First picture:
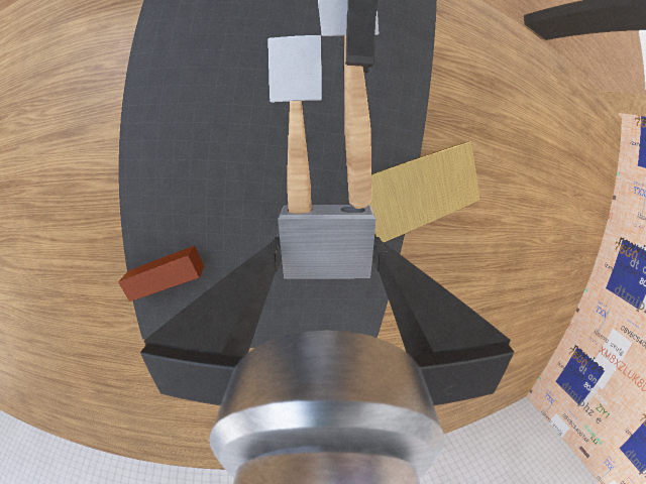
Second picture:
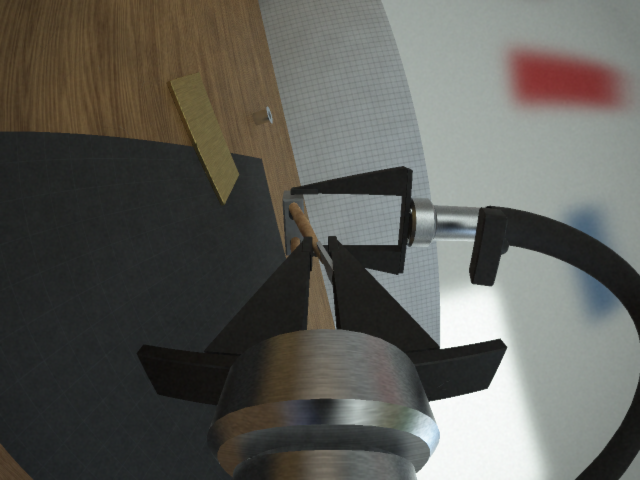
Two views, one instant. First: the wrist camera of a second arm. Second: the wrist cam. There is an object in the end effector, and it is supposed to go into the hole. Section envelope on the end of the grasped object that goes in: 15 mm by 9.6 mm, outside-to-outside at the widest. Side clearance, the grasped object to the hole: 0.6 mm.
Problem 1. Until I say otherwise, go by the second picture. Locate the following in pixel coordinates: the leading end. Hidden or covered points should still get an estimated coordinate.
[293, 208]
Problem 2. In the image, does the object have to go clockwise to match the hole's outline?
Yes.
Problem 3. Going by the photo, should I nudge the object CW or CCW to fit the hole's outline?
Nudge it 17° CW.
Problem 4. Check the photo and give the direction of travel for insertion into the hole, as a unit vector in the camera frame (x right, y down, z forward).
[-0.09, -0.36, 0.93]
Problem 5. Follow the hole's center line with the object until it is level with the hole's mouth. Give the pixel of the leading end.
[293, 207]
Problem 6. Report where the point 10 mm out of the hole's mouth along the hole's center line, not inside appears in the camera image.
[293, 215]
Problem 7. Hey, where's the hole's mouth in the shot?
[293, 212]
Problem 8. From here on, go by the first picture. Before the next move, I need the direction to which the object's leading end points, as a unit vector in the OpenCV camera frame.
[0.10, 0.77, 0.63]
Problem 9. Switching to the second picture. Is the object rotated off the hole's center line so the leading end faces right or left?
Left
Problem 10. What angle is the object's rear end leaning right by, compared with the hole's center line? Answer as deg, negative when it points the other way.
11
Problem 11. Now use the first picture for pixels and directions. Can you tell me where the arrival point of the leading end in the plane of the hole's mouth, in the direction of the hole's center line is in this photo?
[360, 209]
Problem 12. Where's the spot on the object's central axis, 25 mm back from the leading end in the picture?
[359, 171]
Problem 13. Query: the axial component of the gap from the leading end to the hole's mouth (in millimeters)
2.6
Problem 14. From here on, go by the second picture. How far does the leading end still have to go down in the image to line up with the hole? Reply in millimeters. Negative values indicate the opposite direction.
4.8
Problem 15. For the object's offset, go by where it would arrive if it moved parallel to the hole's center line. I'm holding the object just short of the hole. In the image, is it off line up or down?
up
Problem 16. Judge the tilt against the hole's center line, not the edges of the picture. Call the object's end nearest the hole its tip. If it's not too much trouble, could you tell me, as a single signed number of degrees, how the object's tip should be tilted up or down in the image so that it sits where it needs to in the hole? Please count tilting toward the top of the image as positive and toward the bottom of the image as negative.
-5°
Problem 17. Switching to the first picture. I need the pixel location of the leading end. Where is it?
[360, 205]
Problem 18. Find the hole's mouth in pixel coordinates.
[353, 209]
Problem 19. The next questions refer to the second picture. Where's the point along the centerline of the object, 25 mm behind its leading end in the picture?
[298, 217]
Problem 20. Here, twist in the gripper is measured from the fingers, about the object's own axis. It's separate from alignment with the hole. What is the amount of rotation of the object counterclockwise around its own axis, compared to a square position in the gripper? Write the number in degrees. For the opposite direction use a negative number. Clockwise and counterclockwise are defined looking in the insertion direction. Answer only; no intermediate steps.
16
